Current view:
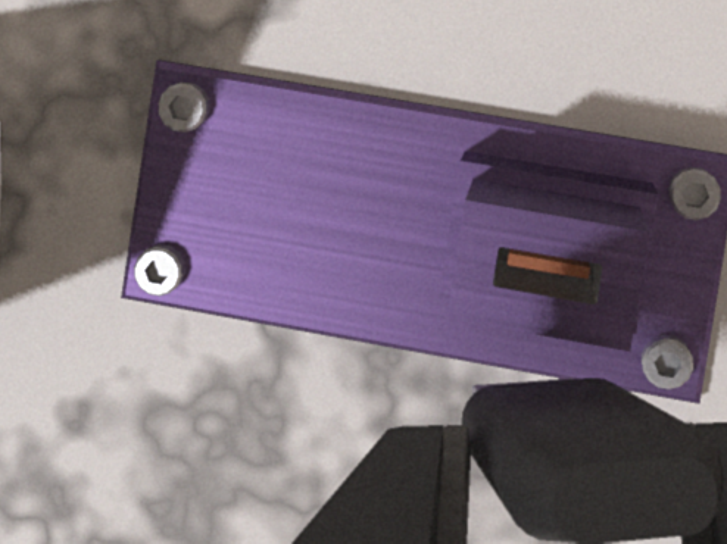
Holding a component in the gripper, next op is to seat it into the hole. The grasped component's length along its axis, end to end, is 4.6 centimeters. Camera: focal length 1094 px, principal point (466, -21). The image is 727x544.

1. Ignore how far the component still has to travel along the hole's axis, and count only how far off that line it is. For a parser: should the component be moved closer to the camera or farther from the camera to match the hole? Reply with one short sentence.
It should be moved closer to the camera.
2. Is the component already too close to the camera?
No
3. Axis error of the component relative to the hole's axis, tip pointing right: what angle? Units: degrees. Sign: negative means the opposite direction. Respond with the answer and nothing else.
-11
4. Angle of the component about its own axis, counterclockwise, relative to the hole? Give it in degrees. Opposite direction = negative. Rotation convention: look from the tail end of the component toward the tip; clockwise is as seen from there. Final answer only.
11
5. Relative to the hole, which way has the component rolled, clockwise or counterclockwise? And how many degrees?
Counterclockwise, 11°
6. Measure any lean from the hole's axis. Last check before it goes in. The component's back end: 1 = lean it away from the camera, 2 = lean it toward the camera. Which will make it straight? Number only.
1
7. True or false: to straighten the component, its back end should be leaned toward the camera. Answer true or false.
false
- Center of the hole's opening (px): (547, 275)
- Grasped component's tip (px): (524, 401)
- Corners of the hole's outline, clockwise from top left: (498, 246), (603, 264), (596, 305), (492, 286)
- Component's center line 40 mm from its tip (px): (615, 481)
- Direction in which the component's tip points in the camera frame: [-0.13, 0.21, 0.97]
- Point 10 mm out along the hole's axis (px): (547, 301)
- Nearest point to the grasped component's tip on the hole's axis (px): (547, 280)
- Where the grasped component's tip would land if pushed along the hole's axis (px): (524, 395)
